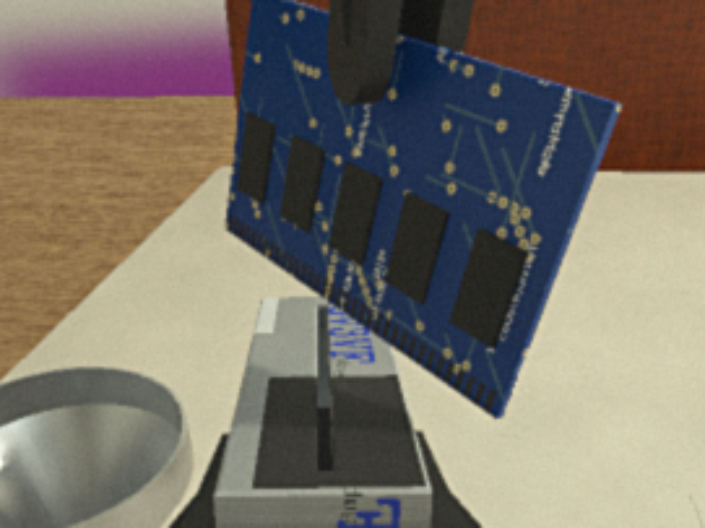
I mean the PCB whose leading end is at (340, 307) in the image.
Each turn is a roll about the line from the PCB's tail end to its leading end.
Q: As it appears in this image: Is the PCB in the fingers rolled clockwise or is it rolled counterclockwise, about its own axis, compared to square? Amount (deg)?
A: Counterclockwise, 19°
